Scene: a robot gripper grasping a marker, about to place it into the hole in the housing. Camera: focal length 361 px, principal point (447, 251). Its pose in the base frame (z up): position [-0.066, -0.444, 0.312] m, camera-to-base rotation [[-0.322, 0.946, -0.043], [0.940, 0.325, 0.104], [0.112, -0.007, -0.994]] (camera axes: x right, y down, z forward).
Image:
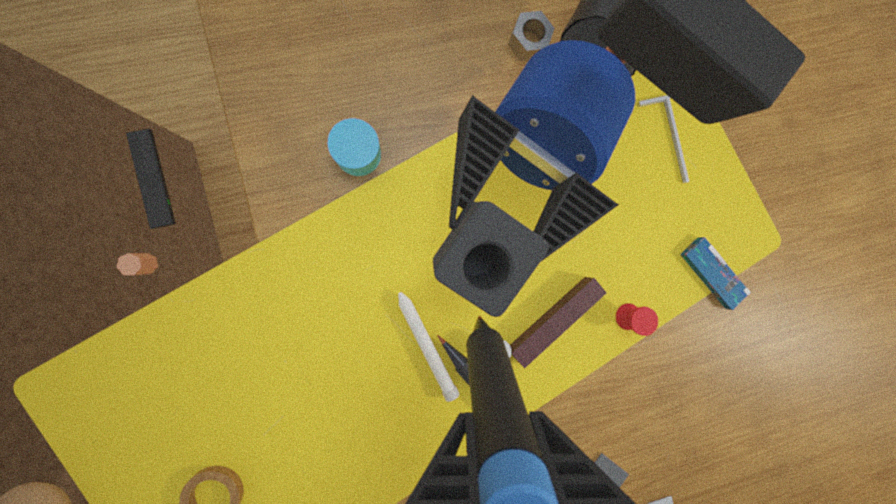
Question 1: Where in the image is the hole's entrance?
(487, 267)

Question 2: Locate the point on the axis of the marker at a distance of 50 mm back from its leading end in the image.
(489, 365)

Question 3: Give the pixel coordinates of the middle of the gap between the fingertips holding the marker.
(500, 420)

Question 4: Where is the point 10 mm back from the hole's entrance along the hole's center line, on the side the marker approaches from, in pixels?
(490, 271)

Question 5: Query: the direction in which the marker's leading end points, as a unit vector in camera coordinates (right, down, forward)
[0.01, -0.18, 0.98]

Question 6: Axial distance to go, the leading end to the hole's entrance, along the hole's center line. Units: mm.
Hard to tell from nearly end-on: probably 0 to 13 mm. A look from the side would settle it.

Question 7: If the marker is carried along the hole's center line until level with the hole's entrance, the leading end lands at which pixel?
(479, 316)

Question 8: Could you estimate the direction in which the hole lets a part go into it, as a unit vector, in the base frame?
[-0.15, 0.00, -0.99]

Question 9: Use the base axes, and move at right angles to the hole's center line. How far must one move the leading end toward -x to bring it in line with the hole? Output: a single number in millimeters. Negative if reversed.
+25

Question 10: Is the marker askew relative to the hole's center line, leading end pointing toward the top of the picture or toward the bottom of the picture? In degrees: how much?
up, 3 degrees

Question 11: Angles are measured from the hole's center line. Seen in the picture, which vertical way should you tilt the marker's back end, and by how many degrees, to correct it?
Up, 3°

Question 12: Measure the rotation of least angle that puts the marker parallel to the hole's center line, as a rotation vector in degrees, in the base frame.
[-3, -4, 0]

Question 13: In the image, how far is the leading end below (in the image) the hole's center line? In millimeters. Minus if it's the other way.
+25
